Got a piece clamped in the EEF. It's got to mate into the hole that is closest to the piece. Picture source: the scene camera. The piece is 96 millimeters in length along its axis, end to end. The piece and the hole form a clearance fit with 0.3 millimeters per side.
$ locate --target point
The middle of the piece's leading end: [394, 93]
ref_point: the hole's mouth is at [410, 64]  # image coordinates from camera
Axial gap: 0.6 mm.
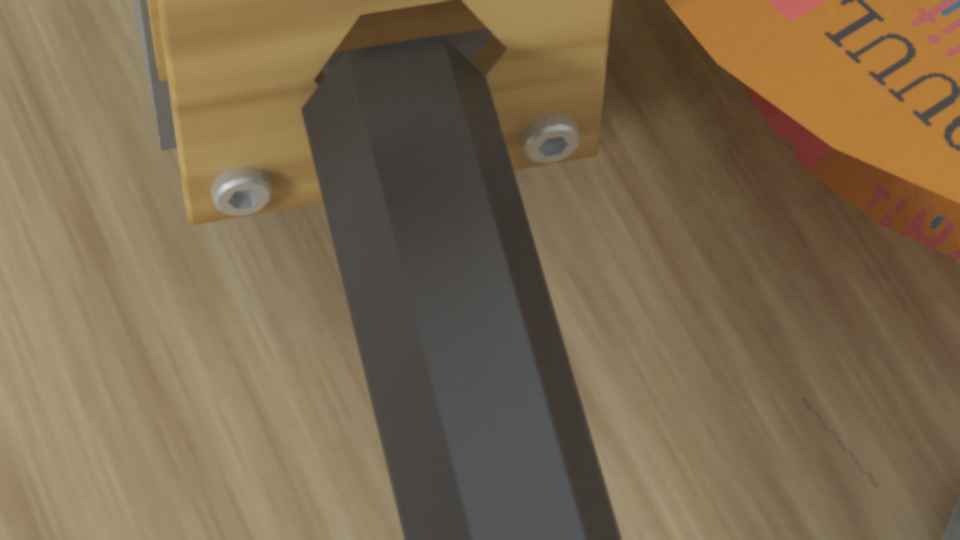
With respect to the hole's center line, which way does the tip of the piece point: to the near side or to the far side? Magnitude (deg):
3° to the near side
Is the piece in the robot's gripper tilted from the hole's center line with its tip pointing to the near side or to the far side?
near side
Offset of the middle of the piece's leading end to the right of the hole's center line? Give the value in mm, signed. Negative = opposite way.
-2.3
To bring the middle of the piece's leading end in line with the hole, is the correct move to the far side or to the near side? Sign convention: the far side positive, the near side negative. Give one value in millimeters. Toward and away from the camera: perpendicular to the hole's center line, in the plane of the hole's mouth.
-2.7
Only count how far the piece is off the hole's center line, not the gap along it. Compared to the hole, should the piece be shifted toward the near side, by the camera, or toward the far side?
Toward the near side, 2.7 mm.
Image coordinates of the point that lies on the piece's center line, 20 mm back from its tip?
[440, 266]
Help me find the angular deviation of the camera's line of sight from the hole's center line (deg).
50
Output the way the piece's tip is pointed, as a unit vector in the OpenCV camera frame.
[-0.23, -0.83, 0.51]
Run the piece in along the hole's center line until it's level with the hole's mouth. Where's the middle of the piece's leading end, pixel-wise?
[392, 88]
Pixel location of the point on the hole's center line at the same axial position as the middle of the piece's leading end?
[412, 69]
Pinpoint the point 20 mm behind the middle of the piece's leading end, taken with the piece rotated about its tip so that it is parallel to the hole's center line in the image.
[439, 259]
